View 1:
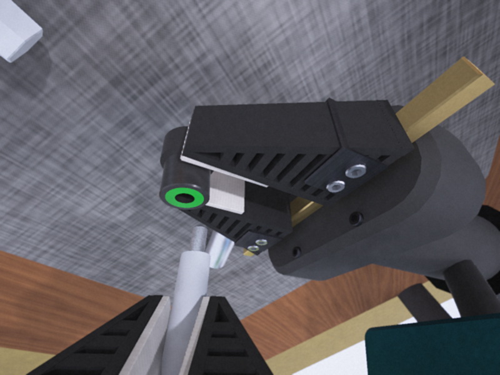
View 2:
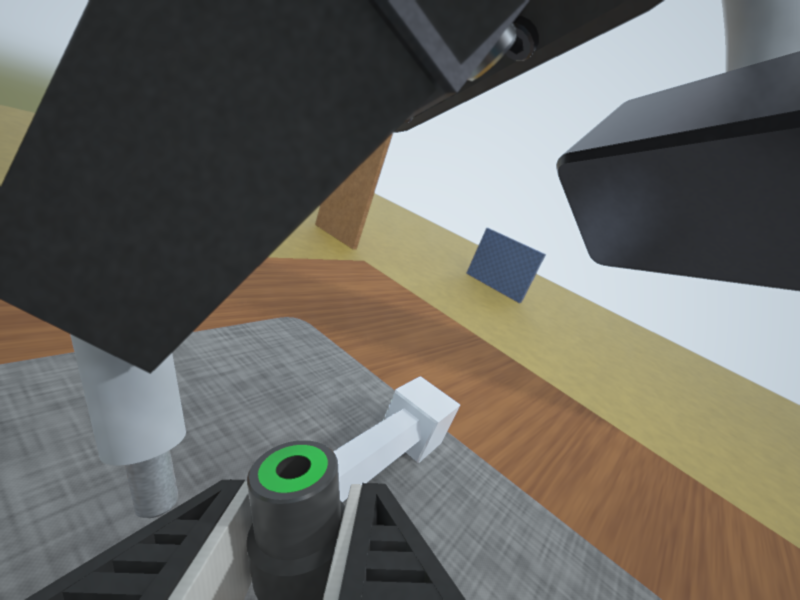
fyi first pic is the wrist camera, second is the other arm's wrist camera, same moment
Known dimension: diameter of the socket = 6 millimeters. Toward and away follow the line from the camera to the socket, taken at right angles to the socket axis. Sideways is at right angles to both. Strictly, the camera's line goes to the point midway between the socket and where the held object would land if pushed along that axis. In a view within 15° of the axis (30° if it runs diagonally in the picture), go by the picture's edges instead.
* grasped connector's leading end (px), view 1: (200, 227)
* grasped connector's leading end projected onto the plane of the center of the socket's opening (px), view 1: (200, 225)
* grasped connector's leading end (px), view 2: (158, 508)
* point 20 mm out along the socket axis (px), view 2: (283, 362)
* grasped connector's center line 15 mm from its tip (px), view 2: (139, 416)
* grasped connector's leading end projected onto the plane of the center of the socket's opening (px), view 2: (159, 511)
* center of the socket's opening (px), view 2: (293, 466)
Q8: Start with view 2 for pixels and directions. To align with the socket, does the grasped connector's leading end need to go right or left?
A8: right
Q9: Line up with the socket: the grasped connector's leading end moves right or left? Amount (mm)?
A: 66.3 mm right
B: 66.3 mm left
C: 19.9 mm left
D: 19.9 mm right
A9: D
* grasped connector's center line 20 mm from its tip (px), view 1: (192, 282)
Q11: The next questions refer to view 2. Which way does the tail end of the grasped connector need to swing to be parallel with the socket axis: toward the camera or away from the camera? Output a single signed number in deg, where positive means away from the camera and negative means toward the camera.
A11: -4.8
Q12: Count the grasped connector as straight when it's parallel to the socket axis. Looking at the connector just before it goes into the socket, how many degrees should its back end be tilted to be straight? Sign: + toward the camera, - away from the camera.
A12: +4.8°
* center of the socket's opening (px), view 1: (184, 198)
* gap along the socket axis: 0.7 mm
